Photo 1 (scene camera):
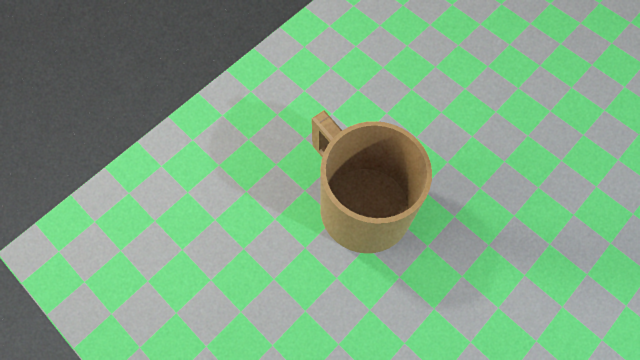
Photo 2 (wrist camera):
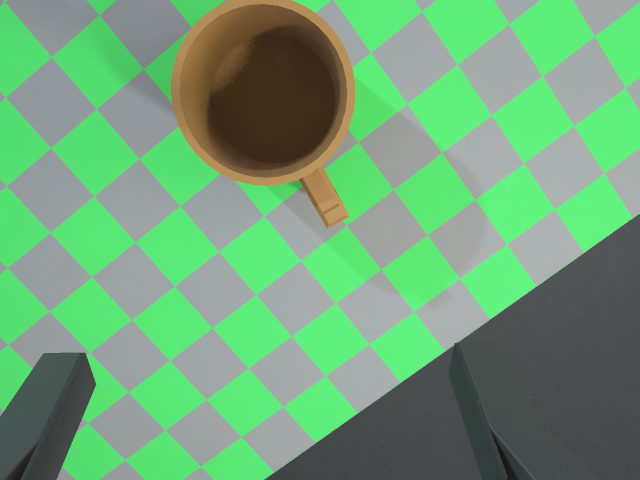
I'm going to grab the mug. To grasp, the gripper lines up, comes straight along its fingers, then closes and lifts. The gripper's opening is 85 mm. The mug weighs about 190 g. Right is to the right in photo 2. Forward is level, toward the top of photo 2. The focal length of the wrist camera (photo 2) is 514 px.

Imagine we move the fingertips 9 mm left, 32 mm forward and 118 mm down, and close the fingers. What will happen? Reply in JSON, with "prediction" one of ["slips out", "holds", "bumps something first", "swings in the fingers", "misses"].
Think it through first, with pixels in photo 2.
Open fingertips: (168, 177) and (360, 174)
Their height above the table: 71 mm
Way in: clear.
The fingers overlap it by 10 mm from their tips.
They meet a corner or a slope.
That's too steep for friction to hold.
Answer: {"prediction": "slips out"}
